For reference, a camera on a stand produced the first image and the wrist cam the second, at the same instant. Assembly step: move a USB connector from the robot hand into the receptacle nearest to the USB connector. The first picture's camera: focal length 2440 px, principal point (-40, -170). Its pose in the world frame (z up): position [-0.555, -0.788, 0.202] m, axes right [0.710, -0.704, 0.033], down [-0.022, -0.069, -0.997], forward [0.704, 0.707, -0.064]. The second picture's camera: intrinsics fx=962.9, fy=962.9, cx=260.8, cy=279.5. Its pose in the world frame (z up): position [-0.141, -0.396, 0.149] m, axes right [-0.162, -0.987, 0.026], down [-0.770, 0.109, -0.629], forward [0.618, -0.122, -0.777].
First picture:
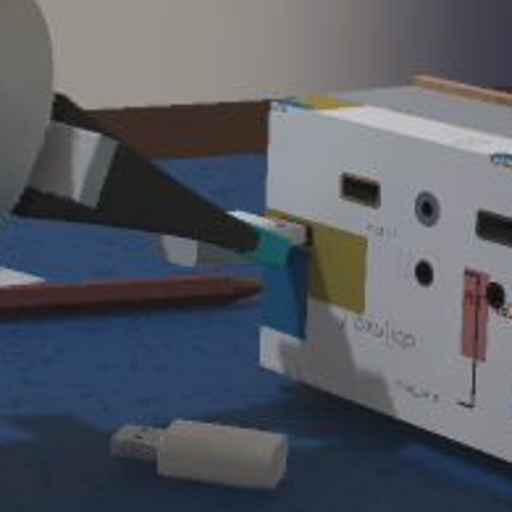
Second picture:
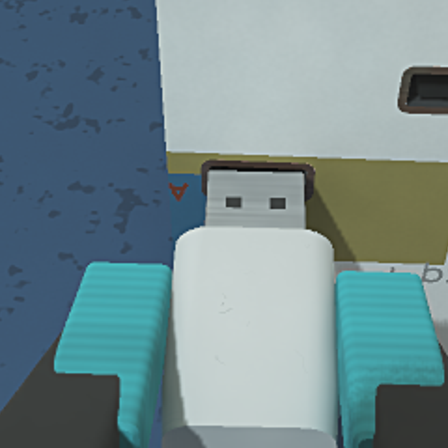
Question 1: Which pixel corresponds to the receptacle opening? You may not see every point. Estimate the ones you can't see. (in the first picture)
(294, 233)
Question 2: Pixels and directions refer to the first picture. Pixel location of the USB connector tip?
(290, 230)
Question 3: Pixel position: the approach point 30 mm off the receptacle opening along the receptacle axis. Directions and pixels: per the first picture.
(204, 245)
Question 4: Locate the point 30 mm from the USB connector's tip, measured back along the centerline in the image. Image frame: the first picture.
(201, 240)
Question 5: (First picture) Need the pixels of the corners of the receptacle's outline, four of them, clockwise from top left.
(279, 219), (311, 228), (310, 247), (278, 237)
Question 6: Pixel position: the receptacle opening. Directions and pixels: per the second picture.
(257, 181)
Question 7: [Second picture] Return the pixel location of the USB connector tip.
(256, 183)
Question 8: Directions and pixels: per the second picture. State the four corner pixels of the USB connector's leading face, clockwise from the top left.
(208, 169), (304, 171), (302, 197), (209, 194)
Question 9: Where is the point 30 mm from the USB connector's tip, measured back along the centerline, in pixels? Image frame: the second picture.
(250, 380)
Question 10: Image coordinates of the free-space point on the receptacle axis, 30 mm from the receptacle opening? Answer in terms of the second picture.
(249, 377)
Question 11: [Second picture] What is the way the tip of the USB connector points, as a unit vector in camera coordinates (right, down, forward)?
[0.02, -0.77, 0.64]
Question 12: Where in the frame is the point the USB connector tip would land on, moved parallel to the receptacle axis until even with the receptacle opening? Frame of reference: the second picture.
(256, 176)
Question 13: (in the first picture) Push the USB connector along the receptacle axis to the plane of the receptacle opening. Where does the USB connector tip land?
(294, 229)
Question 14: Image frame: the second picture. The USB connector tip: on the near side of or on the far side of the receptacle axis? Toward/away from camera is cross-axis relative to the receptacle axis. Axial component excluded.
near side
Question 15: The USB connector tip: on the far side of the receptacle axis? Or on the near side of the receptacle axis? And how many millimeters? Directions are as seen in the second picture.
near side, 0.8 mm
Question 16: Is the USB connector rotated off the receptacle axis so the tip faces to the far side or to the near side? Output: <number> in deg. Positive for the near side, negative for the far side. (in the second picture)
-1
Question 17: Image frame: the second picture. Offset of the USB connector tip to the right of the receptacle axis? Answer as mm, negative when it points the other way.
-0.2
